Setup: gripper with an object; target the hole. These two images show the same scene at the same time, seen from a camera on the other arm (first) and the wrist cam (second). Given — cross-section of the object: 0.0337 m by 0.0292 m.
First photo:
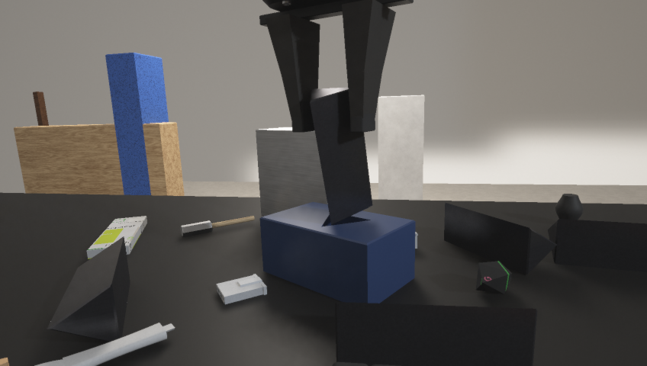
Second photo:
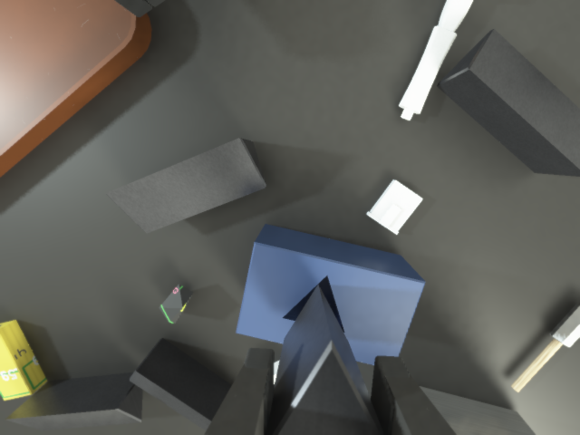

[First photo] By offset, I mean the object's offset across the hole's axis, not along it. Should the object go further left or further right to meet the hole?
left
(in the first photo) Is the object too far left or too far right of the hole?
right
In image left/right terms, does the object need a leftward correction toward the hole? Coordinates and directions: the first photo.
Yes
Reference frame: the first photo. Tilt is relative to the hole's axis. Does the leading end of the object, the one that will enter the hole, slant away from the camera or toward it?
away
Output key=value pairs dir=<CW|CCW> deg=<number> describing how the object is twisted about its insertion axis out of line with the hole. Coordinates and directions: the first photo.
dir=CCW deg=11
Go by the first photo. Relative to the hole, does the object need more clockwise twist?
Yes.
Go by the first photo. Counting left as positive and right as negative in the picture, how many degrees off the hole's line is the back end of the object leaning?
7°
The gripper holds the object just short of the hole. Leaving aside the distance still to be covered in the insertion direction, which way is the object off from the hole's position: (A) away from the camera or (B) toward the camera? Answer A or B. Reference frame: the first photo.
A
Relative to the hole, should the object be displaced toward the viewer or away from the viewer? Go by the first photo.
Toward the viewer
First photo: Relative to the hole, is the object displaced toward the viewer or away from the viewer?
Away from the viewer
